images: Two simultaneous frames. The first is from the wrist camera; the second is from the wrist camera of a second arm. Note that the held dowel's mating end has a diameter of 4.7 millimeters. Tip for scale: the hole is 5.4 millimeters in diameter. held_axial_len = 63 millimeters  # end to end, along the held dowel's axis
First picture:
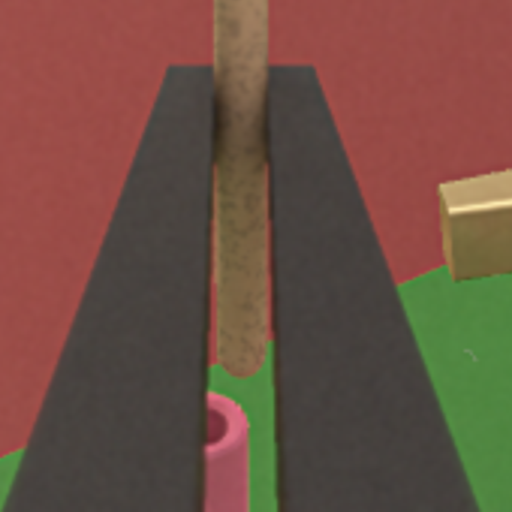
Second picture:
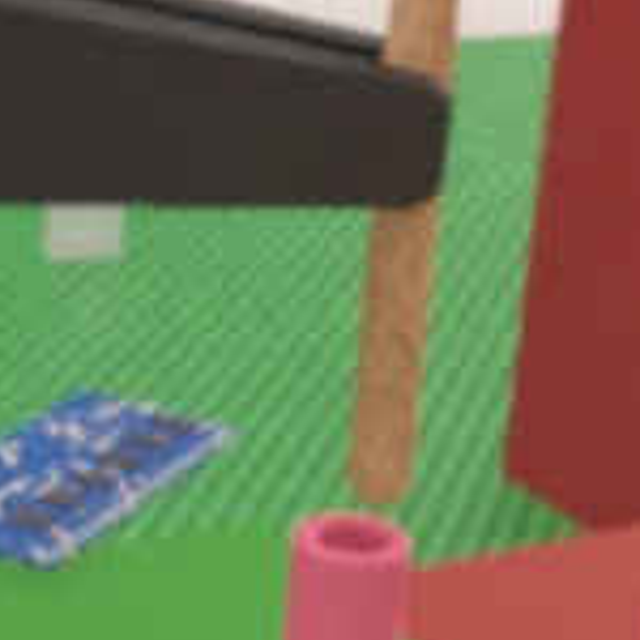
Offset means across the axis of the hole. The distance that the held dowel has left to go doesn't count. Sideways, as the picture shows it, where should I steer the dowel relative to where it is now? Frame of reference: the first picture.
Further left
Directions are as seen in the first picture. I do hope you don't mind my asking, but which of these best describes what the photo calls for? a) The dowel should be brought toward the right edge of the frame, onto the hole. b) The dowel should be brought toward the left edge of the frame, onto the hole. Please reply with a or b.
b
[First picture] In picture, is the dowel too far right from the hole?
Yes
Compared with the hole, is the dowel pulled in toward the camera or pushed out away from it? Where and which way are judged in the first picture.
Pushed out
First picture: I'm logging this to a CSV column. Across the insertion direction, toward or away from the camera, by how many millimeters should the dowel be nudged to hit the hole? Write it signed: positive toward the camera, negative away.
1.6
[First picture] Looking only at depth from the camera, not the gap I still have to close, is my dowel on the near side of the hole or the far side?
It's on the far side.
